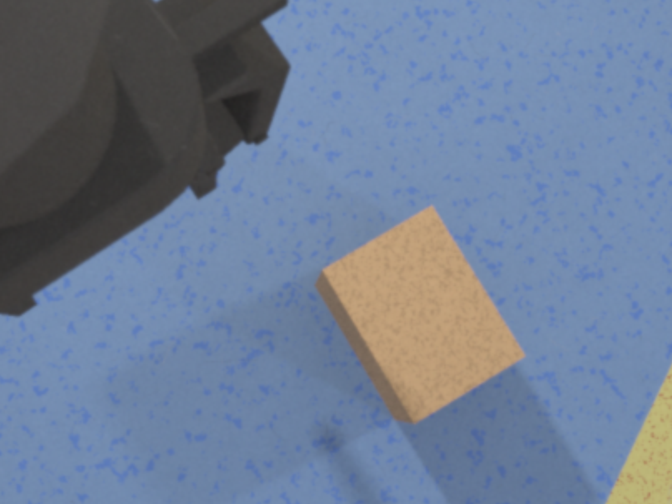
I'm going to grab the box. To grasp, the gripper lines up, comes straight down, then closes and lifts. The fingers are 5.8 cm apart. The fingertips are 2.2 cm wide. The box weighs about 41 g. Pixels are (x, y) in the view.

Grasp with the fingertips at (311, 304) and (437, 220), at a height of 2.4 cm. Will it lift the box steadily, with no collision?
Yes
